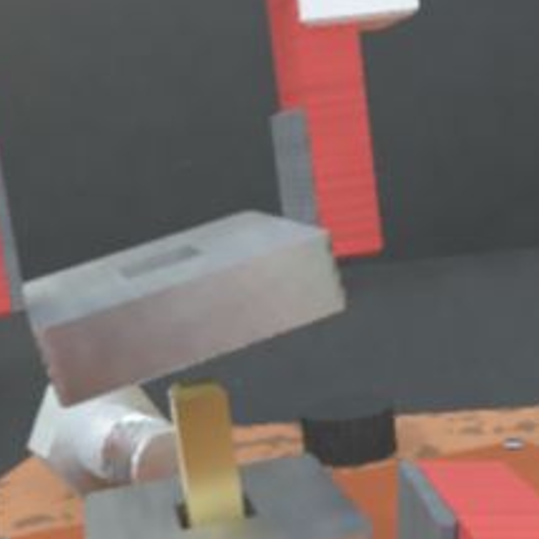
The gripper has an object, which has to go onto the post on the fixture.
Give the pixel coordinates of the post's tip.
(195, 382)
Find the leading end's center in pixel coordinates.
(180, 329)
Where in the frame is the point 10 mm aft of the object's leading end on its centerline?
(164, 276)
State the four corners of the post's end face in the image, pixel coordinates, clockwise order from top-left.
(176, 382), (210, 376), (215, 383), (179, 389)
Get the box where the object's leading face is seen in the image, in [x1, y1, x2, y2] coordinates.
[40, 269, 353, 411]
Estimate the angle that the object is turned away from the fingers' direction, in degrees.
10
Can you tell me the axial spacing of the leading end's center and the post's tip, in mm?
10
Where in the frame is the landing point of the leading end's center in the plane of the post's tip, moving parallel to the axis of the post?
(189, 385)
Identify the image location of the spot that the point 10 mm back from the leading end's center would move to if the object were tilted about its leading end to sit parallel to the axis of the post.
(172, 274)
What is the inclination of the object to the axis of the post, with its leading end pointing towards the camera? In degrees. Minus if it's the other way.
-5
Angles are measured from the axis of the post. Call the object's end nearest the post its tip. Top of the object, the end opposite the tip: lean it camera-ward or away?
Away
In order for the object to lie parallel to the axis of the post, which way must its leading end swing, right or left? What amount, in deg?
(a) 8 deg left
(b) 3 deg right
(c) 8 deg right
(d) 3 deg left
a
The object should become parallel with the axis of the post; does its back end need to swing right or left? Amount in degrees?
8 deg right
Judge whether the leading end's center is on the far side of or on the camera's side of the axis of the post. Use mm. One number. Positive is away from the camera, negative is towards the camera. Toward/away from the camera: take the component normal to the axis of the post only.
-1
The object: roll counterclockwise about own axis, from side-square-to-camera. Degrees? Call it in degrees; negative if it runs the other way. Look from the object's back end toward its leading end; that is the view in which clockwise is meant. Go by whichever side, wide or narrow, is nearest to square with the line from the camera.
+8
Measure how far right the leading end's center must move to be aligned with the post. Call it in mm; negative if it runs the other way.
+1
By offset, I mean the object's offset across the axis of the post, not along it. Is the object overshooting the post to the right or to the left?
left
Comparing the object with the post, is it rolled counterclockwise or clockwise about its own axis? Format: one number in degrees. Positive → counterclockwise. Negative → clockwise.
+5
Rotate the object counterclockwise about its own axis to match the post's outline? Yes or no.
no
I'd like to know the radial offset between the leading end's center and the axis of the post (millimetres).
2
